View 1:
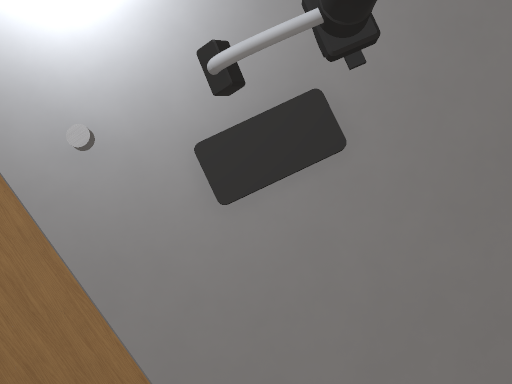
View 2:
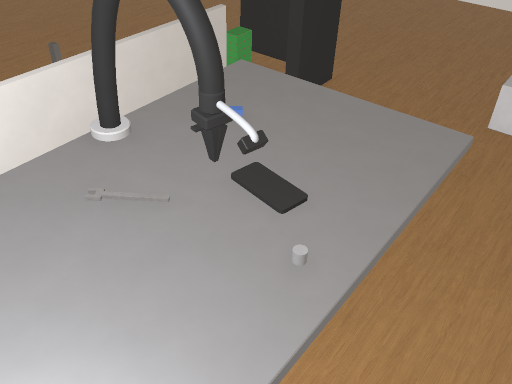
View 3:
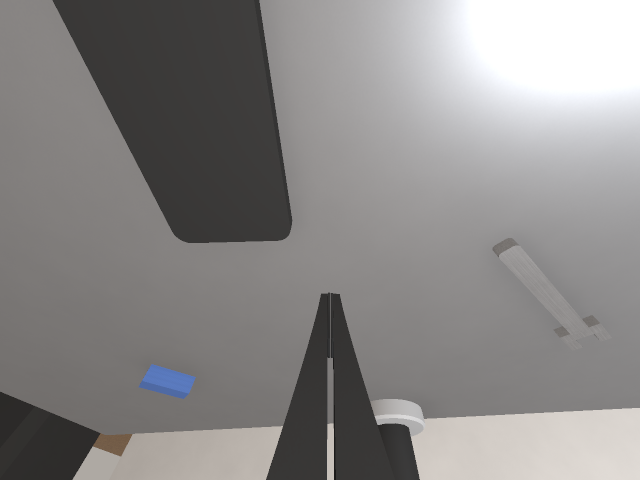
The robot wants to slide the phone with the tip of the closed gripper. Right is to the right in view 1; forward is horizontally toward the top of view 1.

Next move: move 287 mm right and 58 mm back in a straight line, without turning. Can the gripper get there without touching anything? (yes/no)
yes
